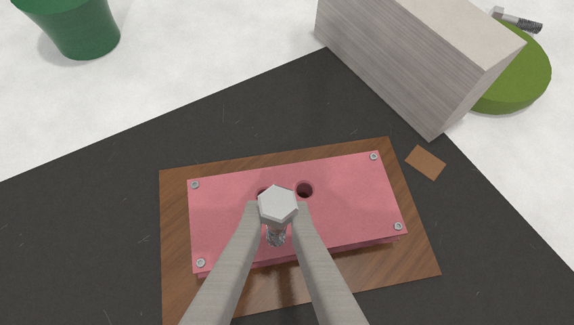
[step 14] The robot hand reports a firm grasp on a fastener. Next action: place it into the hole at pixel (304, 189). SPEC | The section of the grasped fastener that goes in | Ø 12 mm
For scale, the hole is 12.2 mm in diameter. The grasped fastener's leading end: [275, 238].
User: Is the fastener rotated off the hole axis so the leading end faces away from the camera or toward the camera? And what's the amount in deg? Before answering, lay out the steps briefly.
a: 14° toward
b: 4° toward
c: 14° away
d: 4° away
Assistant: If it were straight, the fastener would be seen about 15° from end-on
It's seen about 19° from end-on
Its tail end leans 19 - 15 = 4° away from the camera, so its leading end points toward the camera
So: b
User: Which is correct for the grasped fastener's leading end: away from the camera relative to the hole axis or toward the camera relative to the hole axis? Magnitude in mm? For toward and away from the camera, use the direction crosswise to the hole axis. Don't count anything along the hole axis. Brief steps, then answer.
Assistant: Leading end at [275, 238], hole at [304, 189]
Gap along the axis ≈ 12.2 mm
Pushed straight in, it lands at [275, 243]
Its miss has a component of 57.3 px toward the camera
Scale that way ≈ 1.39 px/mm
Offset = 57.3 / 1.39 = 41.2 mm
So: toward, 41.2 mm
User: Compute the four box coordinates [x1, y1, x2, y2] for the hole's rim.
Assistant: [296, 181, 313, 197]
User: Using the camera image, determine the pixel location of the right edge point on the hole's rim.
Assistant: [313, 190]
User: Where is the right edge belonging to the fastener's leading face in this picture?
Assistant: [284, 239]
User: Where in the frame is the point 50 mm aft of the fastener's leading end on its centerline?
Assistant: [277, 205]
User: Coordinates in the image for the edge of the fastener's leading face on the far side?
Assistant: [277, 229]
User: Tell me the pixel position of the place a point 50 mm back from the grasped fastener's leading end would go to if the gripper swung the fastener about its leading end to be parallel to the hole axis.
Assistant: [276, 211]
